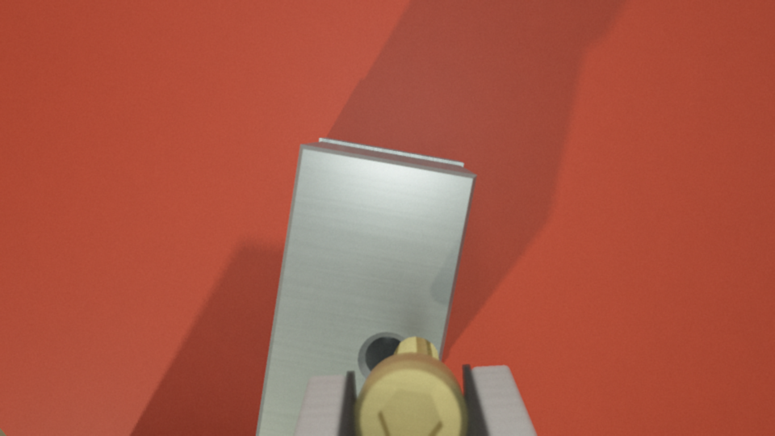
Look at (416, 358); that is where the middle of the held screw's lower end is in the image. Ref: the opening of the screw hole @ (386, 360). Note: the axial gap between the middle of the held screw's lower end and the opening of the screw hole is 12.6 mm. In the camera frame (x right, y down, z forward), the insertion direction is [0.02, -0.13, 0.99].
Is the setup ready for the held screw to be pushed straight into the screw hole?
No. Tilt the held screw's rear end 2.2° right and 11.8° to the far side, pivoting on its tip. Shift the held screw 8 mm left and 5 mm to the far side. Then guide it straight in.
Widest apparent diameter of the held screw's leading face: 44 px
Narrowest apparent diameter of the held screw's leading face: 43 px
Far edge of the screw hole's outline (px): (386, 381)
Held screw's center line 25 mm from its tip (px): (414, 375)
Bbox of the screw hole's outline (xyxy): [364, 338, 408, 381]
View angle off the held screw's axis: 8.6°
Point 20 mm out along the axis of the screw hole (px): (385, 388)
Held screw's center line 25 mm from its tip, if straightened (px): (418, 398)
